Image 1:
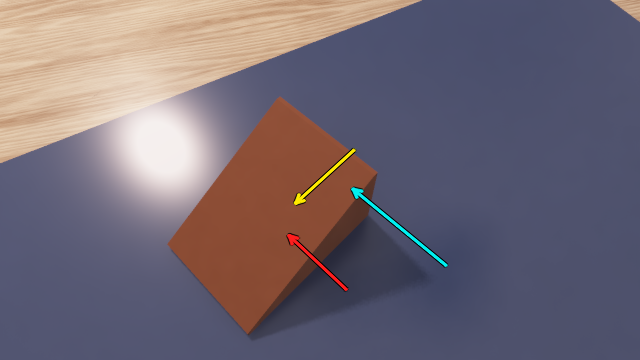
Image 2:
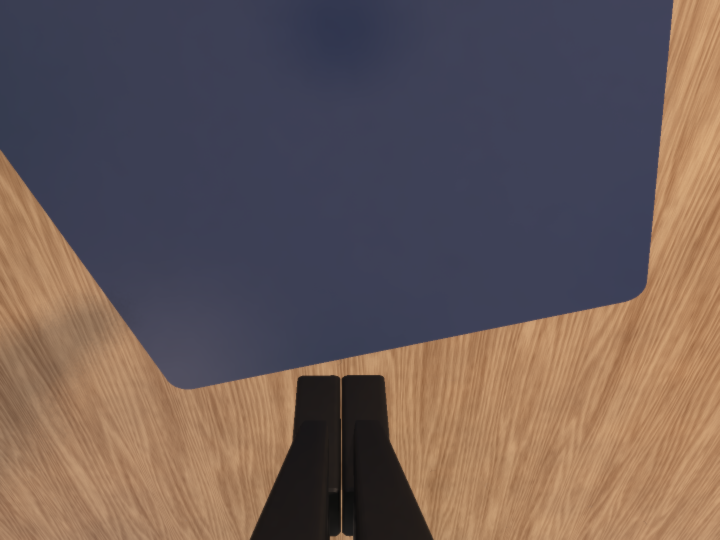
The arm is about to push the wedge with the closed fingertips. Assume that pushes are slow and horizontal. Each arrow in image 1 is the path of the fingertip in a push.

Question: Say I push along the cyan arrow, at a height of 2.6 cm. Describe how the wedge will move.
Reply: It slides, and turns counterclockwise by about 15° (seen from above).
